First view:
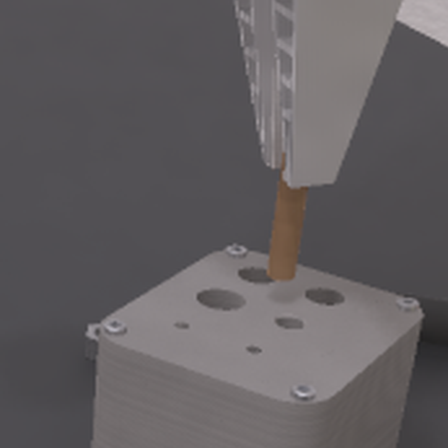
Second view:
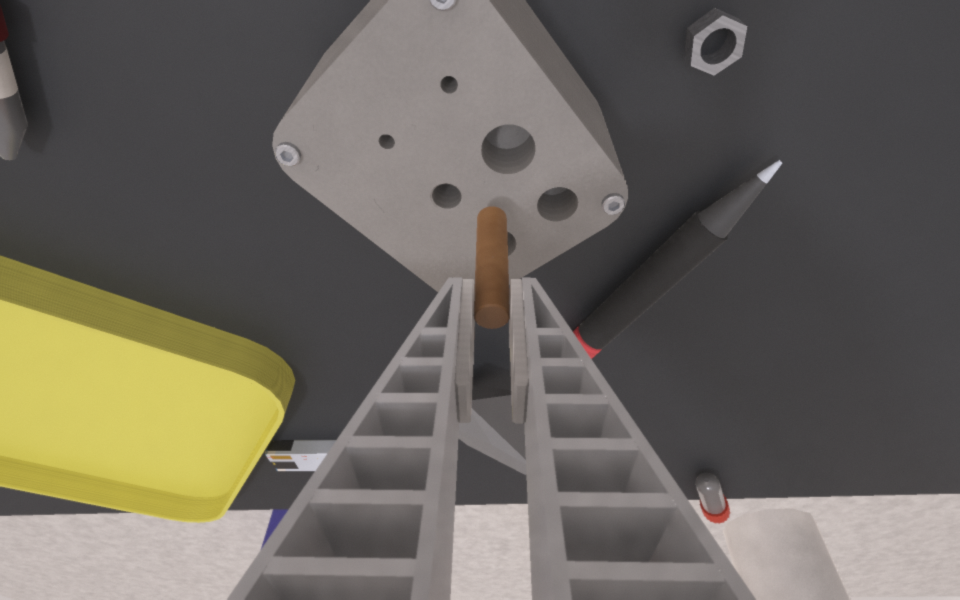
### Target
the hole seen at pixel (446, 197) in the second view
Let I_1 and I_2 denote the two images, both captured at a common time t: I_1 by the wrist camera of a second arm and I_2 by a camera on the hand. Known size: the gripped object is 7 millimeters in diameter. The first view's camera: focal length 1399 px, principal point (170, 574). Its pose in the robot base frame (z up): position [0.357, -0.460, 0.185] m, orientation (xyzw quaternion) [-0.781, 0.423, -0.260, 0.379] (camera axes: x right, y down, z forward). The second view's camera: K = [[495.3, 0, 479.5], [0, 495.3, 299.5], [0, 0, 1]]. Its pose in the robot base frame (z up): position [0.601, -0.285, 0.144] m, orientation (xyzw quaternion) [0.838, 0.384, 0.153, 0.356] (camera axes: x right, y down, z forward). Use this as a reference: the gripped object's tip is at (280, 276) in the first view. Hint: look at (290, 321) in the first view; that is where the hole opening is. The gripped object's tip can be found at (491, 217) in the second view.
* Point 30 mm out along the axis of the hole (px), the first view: (308, 202)
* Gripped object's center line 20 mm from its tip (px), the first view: (291, 197)
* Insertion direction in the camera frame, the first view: [-0.09, 0.81, 0.58]
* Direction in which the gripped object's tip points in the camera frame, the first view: [-0.09, 0.81, 0.58]
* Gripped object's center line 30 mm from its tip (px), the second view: (491, 310)
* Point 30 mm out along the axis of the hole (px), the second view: (437, 281)
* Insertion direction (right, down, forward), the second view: [0.02, -0.71, 0.70]
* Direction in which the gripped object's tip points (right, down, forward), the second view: [0.02, -0.71, 0.70]
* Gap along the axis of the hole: 6.9 mm
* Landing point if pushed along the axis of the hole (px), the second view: (491, 200)
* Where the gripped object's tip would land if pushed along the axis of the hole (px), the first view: (277, 302)
